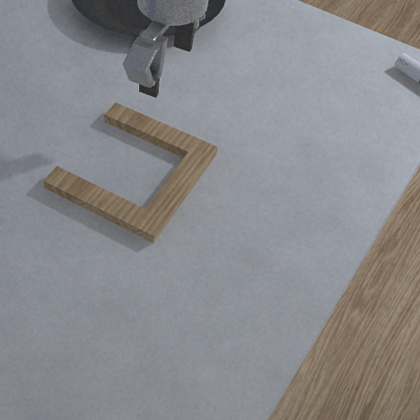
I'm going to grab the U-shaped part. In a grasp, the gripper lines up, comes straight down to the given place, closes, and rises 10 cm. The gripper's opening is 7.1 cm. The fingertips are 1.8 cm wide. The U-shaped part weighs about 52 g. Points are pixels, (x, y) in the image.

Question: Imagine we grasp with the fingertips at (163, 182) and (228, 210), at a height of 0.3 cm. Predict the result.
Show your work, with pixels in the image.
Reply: Way in: clear.
The fingers overlap it by 0.9 cm from their tips.
Width at the pads: 2.2 cm
Once gripped, the pads press on it head-on.
Weight: about 52 g
Center of mass: (144, 172), 3.9 cm horizontally from the middle of where it's gripped
The pads can hold that.
Answer: It's held firmly, and lifts cleanly.
